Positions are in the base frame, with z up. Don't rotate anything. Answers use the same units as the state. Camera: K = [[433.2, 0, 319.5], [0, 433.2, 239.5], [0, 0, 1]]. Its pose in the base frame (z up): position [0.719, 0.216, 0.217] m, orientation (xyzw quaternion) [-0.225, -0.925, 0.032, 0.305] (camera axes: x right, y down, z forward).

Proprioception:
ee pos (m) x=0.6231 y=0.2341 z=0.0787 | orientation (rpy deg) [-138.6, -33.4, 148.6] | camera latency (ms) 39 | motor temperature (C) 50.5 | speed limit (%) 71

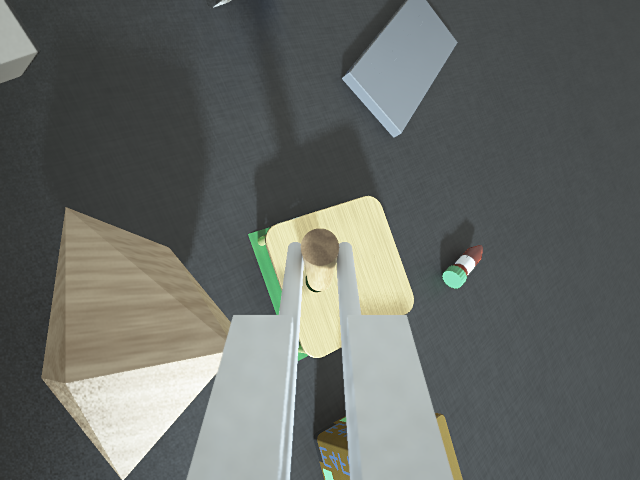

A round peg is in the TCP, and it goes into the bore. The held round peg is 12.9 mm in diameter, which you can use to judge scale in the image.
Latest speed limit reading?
71%

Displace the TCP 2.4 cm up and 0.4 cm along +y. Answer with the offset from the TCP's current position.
x=0.0000 y=0.0040 z=0.0240

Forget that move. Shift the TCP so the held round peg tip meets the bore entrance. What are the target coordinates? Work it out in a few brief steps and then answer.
Now at x=0.6231 y=0.2341 z=0.0787
Move by x=-0.0025 y=0.0011 z=-0.0078
x: 0.6231 - 0.0025 = 0.6206
y: 0.2341 + 0.0011 = 0.2352
z: 0.0787 - 0.0078 = 0.0709
=> x=0.6206 y=0.2352 z=0.0709
